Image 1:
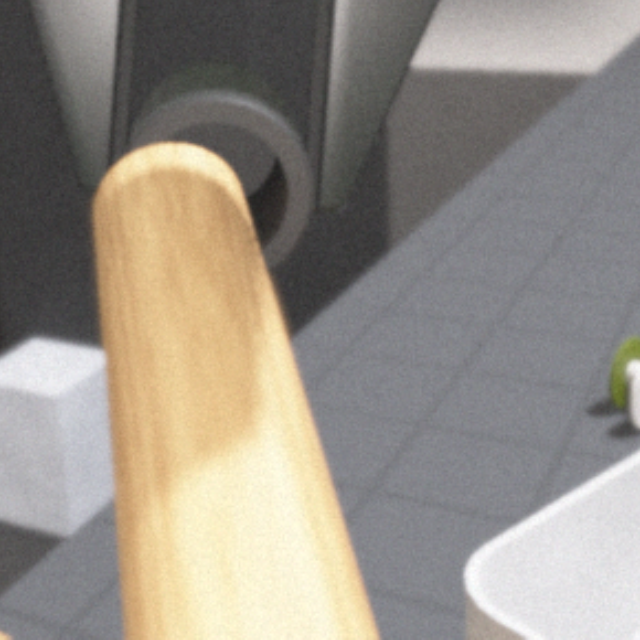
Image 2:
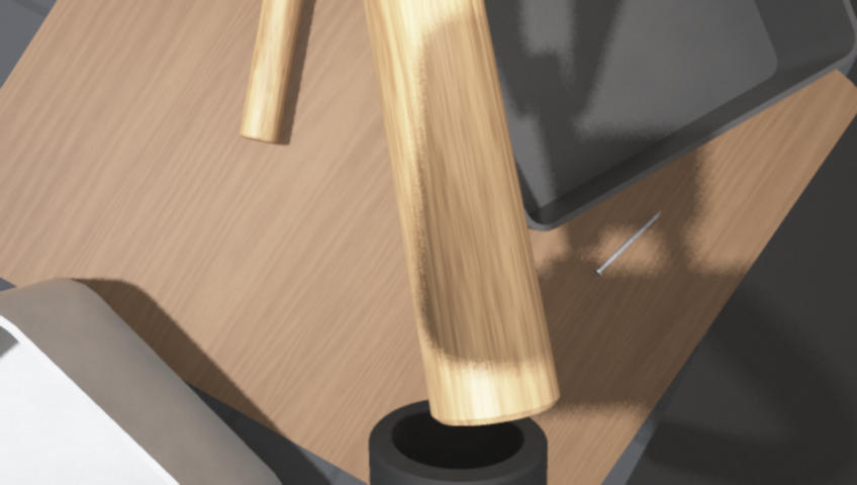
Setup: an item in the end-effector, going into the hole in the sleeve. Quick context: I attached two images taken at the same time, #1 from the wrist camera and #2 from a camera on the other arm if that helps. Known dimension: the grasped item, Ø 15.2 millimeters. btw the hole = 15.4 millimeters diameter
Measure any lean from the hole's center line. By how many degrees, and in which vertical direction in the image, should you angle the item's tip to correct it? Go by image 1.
16° down
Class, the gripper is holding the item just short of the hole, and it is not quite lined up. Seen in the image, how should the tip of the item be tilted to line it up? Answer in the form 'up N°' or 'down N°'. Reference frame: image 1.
down 16°
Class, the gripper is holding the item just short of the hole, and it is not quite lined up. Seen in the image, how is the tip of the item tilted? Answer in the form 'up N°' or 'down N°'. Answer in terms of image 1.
up 16°
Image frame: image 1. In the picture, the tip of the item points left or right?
left
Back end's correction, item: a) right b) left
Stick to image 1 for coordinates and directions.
b
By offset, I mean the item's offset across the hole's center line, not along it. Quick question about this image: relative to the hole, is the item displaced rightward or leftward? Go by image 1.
It's displaced leftward.
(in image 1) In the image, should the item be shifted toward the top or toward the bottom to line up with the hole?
Toward the top
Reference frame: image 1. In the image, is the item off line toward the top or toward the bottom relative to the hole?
Toward the bottom
